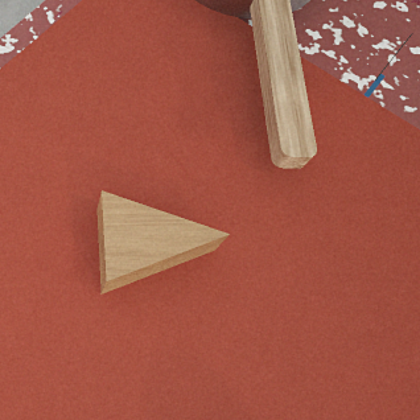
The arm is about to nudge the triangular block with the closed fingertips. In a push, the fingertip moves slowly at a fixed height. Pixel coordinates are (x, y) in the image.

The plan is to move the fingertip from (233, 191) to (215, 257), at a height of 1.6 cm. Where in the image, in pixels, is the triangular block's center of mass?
(141, 242)

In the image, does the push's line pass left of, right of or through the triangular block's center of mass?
Right of it

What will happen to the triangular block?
It slides, and turns clockwise by about 20° (seen from above).
